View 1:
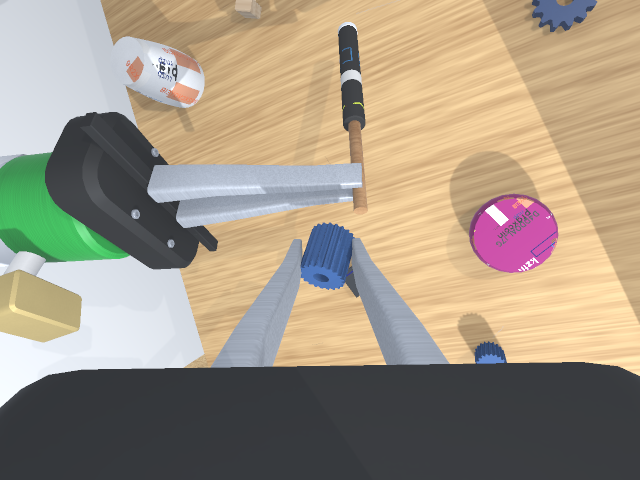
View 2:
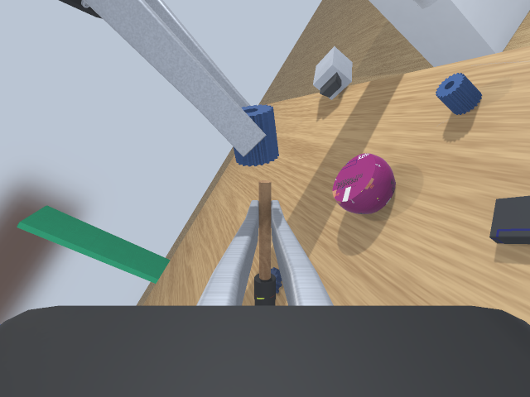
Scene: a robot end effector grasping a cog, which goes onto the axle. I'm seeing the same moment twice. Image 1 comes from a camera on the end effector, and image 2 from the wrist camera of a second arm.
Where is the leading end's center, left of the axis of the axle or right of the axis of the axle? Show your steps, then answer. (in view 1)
Leading end at (333, 236), axle at (360, 210)
Gap along the axis ≈ 15.2 mm
Pushed straight on, it lands at (332, 209)
Its miss has a component of 28.0 px left
Scale that way ≈ 1.98 px/mm
Offset = 28.0 / 1.98 = 14.1 mm
Final answer: Left
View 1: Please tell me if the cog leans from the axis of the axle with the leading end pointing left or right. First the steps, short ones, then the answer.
Leading end at (333, 236)
20 mm back along its center line: (322, 271)
If it were straight, that would be at (334, 274)
The difference has a component of 11.4 px left
At about 2.17 px/mm, that's 11.4 / 2.17 = 5.3 mm
Its back end leans asin(5.3 / 20) = 15° that way, so its leading end points right
Final answer: Right
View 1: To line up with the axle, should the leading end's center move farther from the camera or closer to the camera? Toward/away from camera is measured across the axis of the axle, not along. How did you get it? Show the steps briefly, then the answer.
View 1: leading end at (333, 236), axle at (360, 210)
View 2: leading end at (257, 157), axle at (264, 181)
Let g be the gap along the axis, d the offset away from view 1's camera, and s the offset to the right in view 1
s ≈ -14.2 mm
In view 1 it looks 11.2 mm out along the axis: 0.84 g + 0.54 d + 0.02 s = 11.2
In view 2 it looks -3.8 mm across the axis (right is positive): 1.0 d + 0.1 s = -3.8
Solving: g = 15.2 mm, d = -2.4 mm
Final answer: Farther
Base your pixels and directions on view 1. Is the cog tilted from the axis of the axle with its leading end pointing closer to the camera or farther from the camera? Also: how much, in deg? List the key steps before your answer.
Leading end at (333, 236)
20 mm back along its center line: (322, 271)
If it were straight, that would be at (334, 274)
The difference has a component of 1.9 px closer to the camera
At about 0.86 px/mm, that's 1.9 / 0.86 = 2.2 mm
Its back end leans asin(2.2 / 20) = 6° that way, so its leading end points farther from the camera
Final answer: 6° farther
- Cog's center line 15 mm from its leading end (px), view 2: (252, 128)
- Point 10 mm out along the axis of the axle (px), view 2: (264, 163)
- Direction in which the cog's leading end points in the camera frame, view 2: [0.13, 0.86, 0.49]
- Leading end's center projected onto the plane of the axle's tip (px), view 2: (257, 187)
